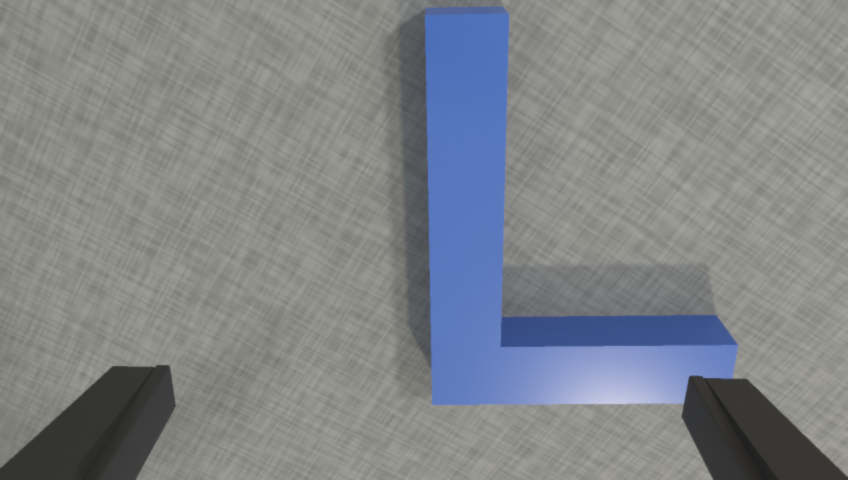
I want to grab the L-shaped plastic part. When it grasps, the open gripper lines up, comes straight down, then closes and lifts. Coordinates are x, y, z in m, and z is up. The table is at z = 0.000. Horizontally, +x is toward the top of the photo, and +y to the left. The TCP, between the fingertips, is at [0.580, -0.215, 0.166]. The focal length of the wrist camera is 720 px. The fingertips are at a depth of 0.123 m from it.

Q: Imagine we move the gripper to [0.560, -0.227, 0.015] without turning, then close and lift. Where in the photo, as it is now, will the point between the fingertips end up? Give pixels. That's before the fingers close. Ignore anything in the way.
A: [465, 198]

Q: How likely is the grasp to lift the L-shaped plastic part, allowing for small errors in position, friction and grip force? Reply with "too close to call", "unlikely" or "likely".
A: likely

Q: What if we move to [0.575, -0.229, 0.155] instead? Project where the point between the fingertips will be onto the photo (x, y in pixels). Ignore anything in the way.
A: [503, 377]

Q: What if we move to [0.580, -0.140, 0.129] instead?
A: [88, 287]

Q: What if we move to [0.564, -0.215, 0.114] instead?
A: [430, 319]

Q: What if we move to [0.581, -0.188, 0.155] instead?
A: [285, 348]
